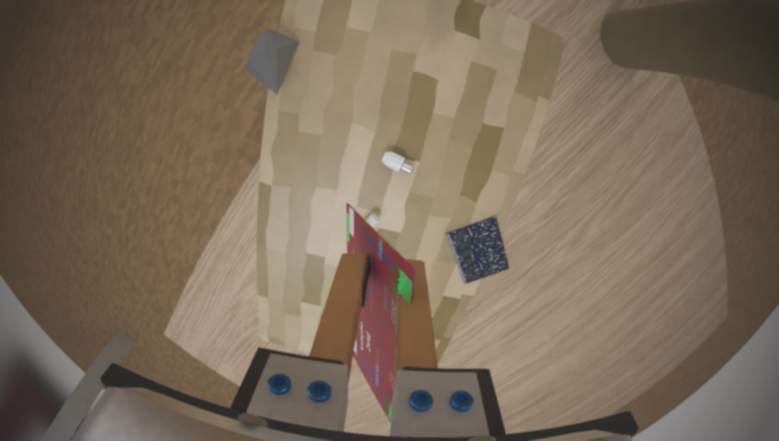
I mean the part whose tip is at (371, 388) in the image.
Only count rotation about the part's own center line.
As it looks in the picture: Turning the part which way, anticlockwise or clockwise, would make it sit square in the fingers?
Clockwise

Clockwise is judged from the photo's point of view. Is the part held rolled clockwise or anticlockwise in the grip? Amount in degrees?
28° anticlockwise

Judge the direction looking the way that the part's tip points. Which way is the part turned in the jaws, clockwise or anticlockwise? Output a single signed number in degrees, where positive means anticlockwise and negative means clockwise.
28
